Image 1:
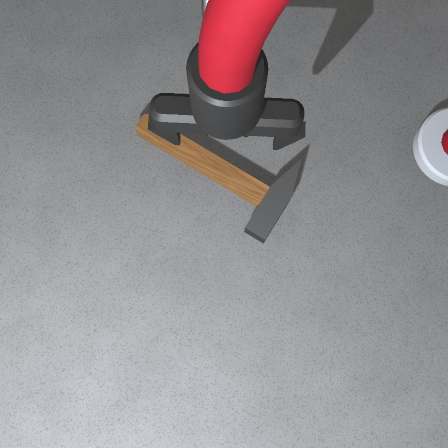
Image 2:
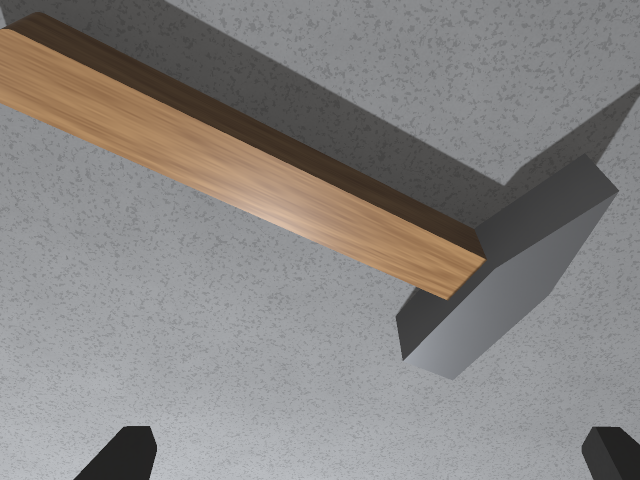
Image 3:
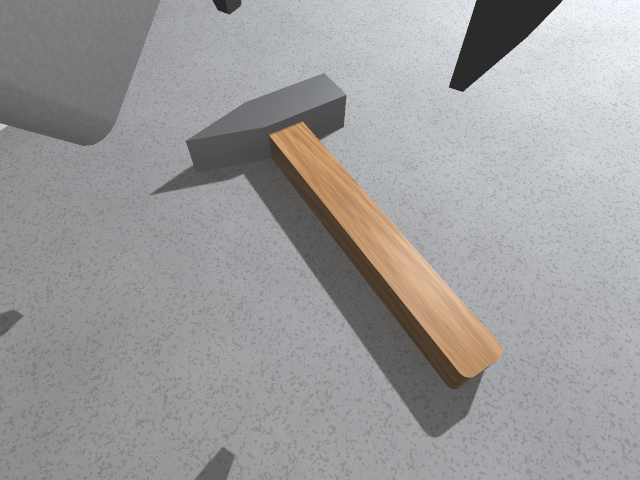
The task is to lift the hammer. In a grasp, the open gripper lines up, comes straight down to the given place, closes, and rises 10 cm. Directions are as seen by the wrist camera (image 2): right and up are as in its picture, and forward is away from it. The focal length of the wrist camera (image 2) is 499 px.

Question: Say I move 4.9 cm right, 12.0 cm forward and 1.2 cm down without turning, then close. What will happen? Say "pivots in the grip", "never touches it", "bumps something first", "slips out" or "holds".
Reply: slips out
